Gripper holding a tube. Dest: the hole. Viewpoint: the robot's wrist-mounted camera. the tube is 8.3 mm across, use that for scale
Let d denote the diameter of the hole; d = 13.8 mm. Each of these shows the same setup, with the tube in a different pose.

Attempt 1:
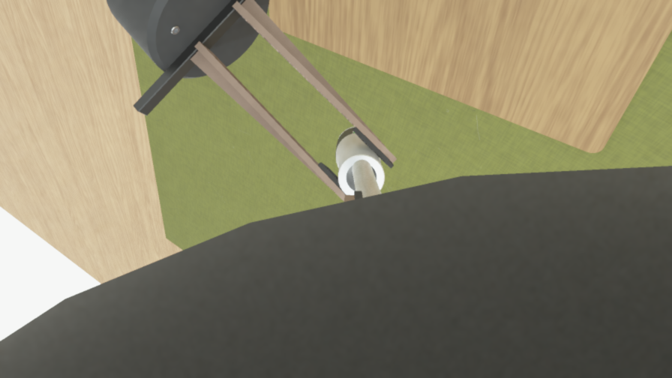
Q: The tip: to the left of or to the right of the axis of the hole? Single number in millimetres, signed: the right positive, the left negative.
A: -0.2
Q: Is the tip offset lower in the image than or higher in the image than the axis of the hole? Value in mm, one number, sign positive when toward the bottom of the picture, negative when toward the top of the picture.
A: -5.8
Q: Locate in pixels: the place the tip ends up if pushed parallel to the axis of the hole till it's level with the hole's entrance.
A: [361, 164]
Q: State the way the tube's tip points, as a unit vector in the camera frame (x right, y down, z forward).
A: [-0.01, -0.23, 0.97]

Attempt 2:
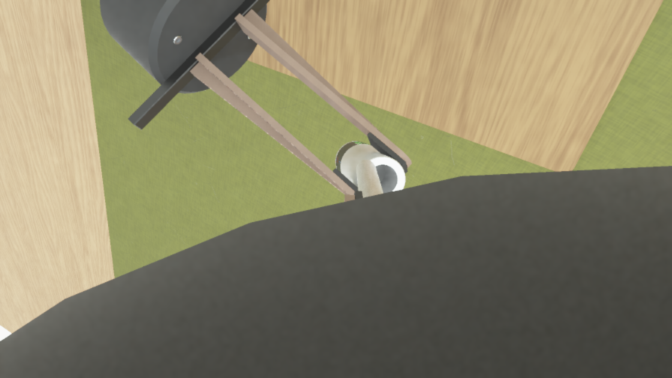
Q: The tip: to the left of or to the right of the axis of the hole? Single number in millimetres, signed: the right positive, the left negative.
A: -8.5
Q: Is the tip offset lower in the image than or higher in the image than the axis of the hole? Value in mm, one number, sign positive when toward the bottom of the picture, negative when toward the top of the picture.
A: -5.5
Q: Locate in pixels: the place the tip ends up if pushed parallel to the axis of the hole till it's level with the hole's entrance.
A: [363, 167]
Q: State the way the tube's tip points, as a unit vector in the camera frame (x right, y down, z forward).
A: [0.02, -0.23, 0.97]

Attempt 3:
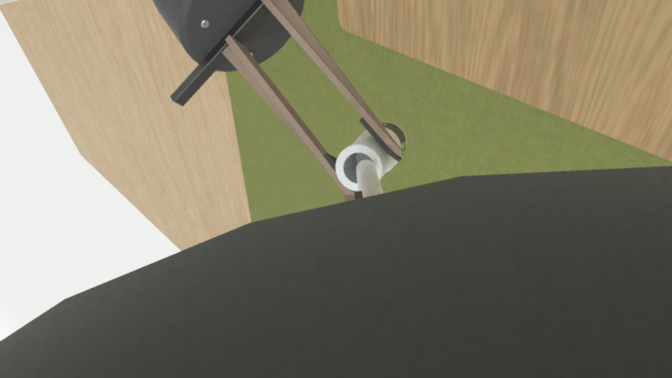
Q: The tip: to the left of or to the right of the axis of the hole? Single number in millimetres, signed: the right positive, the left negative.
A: 3.7
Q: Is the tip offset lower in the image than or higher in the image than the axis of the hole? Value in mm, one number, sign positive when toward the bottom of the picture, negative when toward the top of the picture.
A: -0.3
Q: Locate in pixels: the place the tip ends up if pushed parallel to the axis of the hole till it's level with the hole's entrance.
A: [367, 167]
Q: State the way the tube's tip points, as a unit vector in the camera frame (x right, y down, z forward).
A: [0.02, -0.23, 0.97]

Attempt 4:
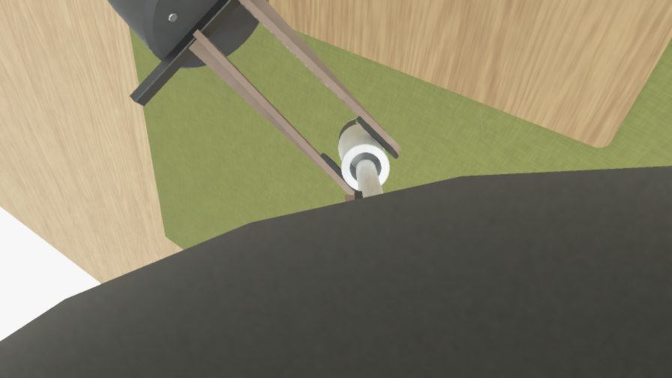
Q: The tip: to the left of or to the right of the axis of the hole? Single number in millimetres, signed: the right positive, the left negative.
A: 0.0
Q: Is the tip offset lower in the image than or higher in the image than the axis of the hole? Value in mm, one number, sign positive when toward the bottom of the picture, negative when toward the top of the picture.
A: 0.0
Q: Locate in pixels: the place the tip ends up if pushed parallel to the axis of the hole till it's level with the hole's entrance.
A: [365, 168]
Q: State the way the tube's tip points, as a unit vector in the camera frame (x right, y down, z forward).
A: [0.02, -0.23, 0.97]

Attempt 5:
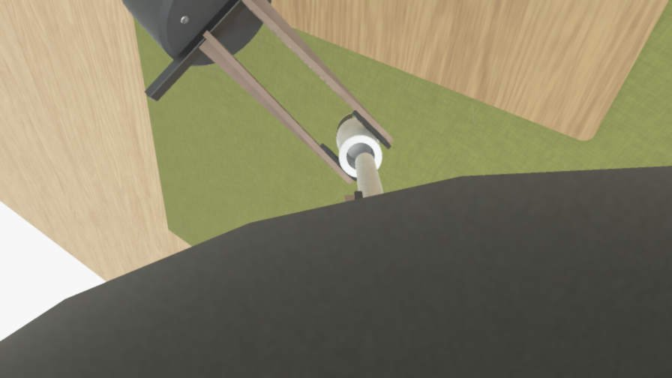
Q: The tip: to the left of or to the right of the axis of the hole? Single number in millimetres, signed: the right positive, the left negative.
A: 1.0
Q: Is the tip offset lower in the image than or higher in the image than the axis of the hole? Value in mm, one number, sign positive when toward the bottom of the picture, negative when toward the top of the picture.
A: -2.8
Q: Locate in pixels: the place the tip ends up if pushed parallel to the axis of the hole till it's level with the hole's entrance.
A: [362, 150]
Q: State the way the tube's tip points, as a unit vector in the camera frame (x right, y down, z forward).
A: [0.01, -0.27, 0.96]

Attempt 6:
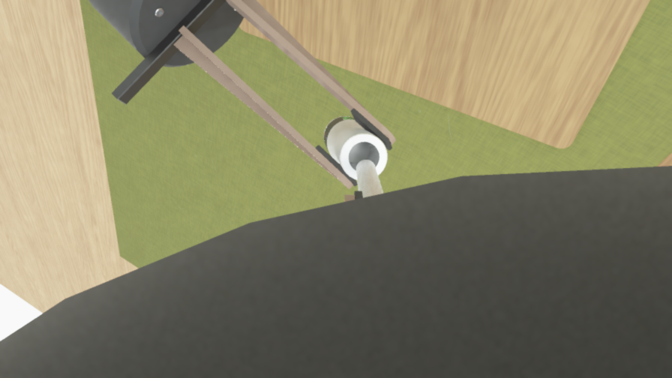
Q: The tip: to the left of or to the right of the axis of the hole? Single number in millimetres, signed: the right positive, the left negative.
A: 0.0
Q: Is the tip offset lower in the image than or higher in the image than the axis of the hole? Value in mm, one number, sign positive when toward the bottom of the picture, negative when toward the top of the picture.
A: 4.2
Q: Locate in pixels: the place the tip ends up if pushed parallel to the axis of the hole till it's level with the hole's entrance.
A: [363, 166]
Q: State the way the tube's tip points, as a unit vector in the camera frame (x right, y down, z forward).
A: [0.02, -0.23, 0.97]
